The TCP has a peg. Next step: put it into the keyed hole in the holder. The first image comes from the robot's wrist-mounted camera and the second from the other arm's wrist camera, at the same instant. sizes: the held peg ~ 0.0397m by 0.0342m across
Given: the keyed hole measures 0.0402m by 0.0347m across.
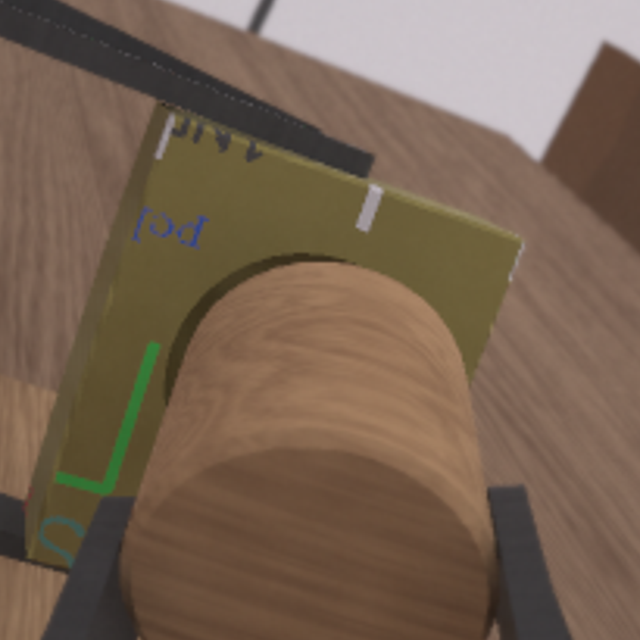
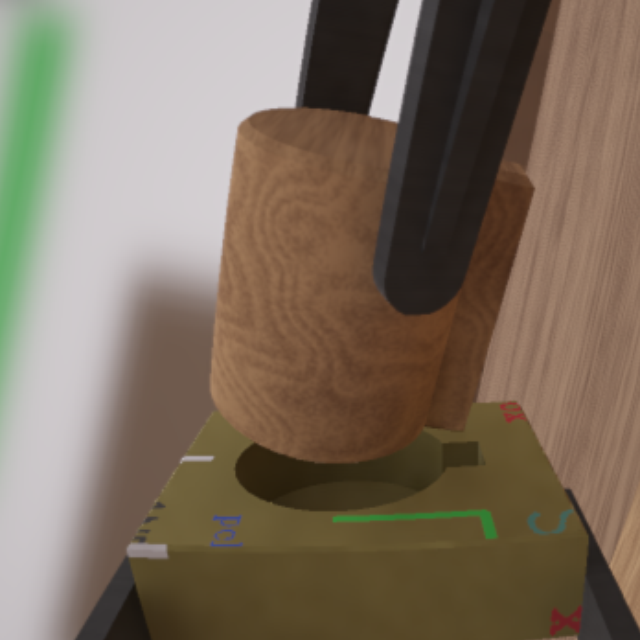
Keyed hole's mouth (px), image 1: [297, 384]
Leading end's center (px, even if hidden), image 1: [324, 391]
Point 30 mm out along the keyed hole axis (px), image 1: [364, 473]
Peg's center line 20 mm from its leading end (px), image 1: [317, 477]
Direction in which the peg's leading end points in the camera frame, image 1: [-0.09, -0.28, 0.96]
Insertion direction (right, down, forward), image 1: [-0.38, -0.15, 0.91]
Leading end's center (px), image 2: [319, 397]
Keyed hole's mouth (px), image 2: [341, 458]
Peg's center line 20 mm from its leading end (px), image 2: [339, 282]
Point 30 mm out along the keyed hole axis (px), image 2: [329, 274]
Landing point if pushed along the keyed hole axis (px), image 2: [324, 459]
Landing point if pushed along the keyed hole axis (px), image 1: [303, 364]
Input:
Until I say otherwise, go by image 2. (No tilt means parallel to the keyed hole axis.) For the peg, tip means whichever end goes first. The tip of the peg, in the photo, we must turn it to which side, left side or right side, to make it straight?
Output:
right
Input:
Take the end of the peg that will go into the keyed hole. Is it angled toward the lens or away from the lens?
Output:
Away from the lens
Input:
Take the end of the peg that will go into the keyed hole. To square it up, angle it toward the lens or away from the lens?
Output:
Toward the lens
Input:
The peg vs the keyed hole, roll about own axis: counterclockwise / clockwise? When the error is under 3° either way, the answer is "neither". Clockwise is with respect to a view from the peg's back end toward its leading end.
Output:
neither
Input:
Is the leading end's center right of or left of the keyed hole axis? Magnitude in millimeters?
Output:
2.7 mm left
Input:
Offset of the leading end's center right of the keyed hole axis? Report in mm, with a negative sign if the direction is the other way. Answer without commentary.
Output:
-2.7
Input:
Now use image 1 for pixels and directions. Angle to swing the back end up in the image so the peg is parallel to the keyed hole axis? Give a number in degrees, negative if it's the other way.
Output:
7
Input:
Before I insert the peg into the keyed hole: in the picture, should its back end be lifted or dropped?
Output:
Lifted
